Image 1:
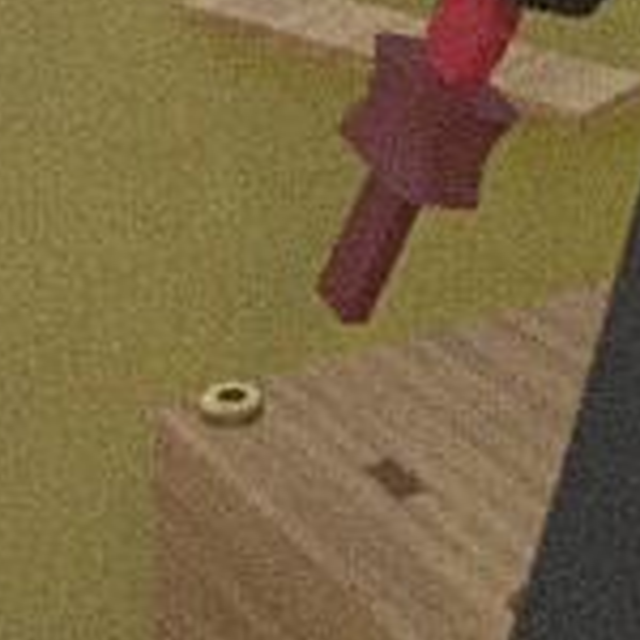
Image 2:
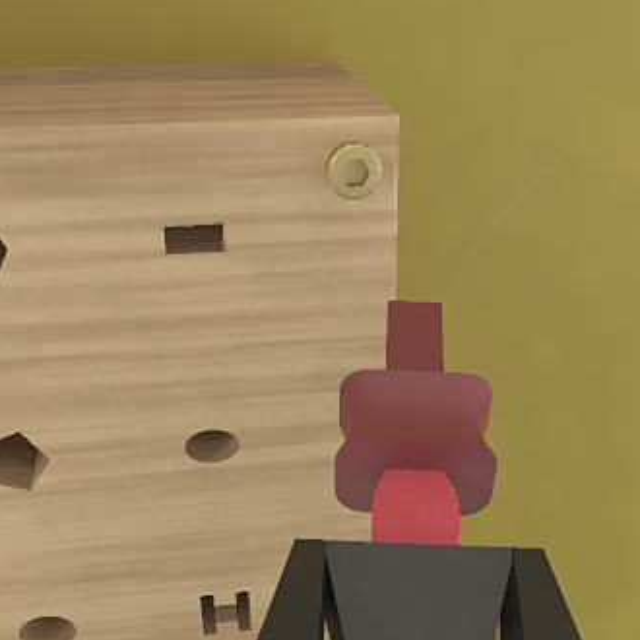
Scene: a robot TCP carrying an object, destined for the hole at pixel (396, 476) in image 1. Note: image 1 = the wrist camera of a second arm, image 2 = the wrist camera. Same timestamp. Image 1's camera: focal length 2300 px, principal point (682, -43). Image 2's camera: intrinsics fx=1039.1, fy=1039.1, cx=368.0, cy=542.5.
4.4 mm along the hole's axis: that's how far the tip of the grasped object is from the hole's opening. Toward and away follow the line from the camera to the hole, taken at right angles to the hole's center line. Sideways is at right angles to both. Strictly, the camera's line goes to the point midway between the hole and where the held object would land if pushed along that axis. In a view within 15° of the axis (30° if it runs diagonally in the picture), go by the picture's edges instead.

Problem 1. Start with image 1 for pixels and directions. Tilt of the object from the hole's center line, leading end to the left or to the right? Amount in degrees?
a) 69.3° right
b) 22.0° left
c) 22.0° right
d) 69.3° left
b
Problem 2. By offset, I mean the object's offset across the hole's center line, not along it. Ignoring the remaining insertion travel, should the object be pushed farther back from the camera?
No.
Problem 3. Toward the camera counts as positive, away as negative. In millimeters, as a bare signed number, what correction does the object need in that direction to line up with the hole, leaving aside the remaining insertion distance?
25.9
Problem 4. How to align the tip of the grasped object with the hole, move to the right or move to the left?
right
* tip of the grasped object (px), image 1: (339, 307)
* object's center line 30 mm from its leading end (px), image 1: (458, 53)
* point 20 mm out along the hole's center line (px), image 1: (400, 279)
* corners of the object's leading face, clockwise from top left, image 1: (313, 289), (336, 290), (365, 326), (342, 324)
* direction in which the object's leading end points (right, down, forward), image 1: [-0.43, 0.87, 0.24]
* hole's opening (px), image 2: (194, 240)
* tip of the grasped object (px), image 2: (414, 310)
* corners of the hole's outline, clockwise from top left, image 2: (163, 227), (222, 224), (224, 252), (166, 255)
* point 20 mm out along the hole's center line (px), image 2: (204, 297)
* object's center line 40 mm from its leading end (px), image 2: (414, 576)
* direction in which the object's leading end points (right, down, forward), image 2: [0.03, -0.77, 0.63]
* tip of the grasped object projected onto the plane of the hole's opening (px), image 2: (406, 298)
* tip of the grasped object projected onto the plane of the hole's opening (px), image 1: (339, 346)
